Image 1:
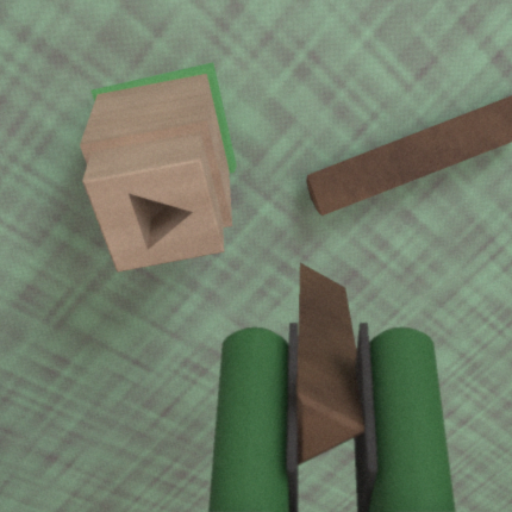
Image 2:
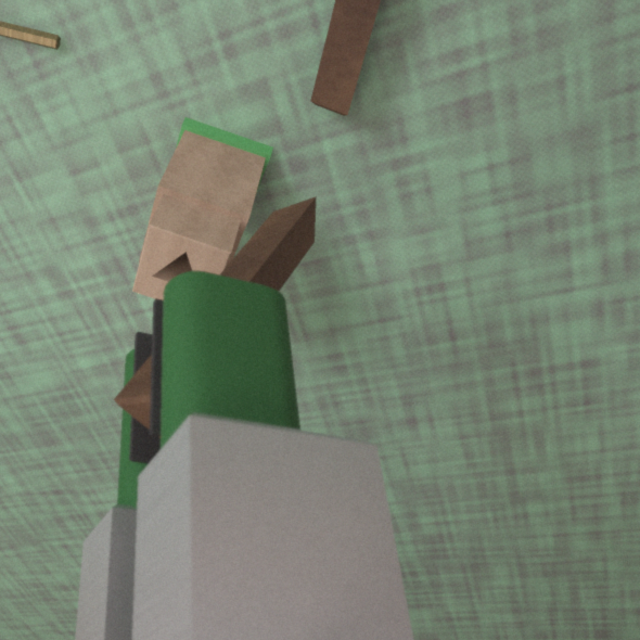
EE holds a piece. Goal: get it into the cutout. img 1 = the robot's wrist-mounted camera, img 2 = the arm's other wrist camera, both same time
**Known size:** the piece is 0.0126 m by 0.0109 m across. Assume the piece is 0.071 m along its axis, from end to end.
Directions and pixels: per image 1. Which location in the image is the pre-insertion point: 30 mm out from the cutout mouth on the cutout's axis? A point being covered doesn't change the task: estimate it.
(148, 295)
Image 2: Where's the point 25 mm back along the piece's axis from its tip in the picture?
(258, 271)
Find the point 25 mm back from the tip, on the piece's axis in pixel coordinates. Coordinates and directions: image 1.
(316, 323)
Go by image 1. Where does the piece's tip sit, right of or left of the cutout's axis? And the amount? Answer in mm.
35.1 mm right
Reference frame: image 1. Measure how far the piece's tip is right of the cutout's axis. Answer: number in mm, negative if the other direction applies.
+35.1
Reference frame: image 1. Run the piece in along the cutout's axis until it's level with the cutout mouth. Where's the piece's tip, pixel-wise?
(314, 282)
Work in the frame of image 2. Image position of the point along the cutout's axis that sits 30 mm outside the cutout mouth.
(151, 348)
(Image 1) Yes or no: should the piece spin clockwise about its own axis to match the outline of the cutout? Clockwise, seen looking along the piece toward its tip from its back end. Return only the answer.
No
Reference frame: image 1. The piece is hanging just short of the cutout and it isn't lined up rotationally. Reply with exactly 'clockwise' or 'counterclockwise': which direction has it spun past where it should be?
clockwise
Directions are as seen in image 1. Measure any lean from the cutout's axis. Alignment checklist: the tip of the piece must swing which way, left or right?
left
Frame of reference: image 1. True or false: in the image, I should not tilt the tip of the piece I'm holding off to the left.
False
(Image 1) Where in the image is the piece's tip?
(315, 286)
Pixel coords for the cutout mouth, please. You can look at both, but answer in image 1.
(156, 219)
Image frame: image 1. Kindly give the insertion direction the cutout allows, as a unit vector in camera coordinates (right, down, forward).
[-0.11, -0.62, 0.77]
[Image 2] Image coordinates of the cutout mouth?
(179, 273)
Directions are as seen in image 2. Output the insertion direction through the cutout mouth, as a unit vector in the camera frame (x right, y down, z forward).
[0.23, -0.67, 0.71]
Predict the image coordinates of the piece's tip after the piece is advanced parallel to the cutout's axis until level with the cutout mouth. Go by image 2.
(303, 211)
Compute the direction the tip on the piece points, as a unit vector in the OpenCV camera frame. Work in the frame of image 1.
[0.00, -0.39, 0.92]
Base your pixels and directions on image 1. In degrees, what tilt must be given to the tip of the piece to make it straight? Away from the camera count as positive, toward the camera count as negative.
-16°
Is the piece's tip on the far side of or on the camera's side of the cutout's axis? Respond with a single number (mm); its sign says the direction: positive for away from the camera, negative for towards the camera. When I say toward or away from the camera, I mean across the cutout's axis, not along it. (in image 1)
+19.4
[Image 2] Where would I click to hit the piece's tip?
(302, 215)
